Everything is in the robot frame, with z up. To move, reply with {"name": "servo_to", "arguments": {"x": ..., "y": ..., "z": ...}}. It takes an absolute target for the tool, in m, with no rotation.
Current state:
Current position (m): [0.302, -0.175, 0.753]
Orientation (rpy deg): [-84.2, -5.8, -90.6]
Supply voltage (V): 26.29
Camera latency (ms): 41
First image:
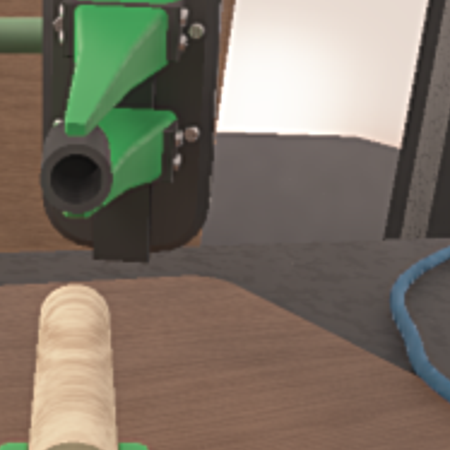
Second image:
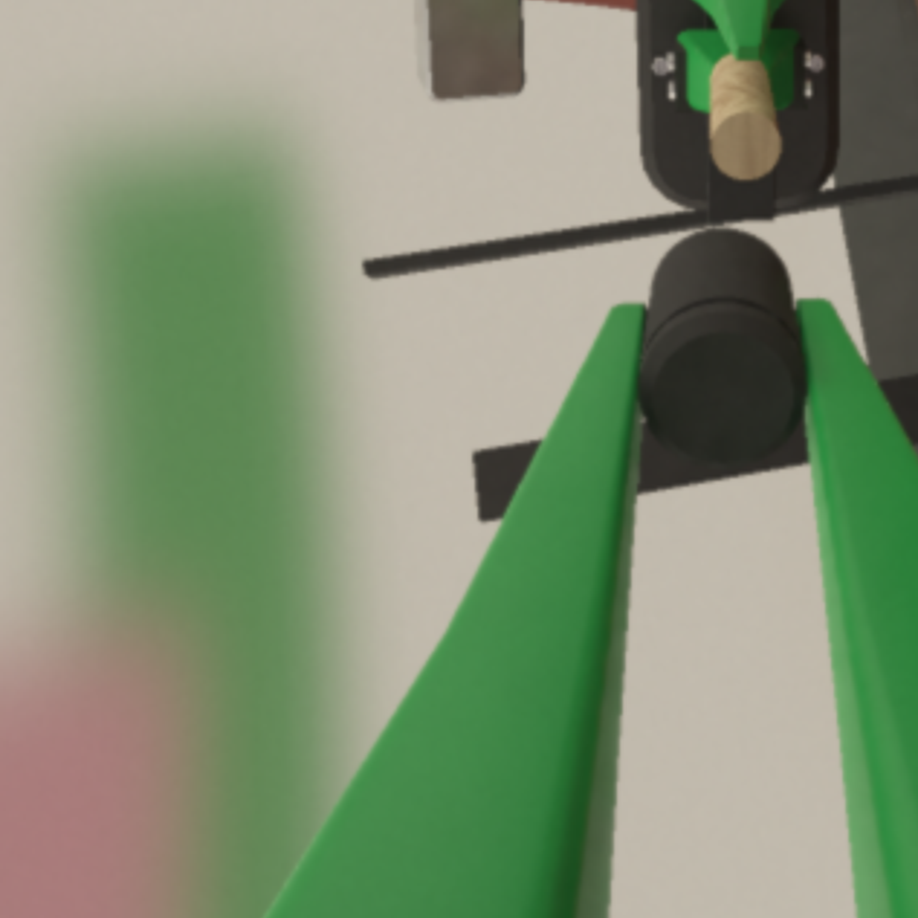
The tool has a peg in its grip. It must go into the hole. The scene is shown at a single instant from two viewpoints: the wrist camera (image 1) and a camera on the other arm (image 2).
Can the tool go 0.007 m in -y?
{"name": "servo_to", "arguments": {"x": 0.302, "y": -0.182, "z": 0.753}}
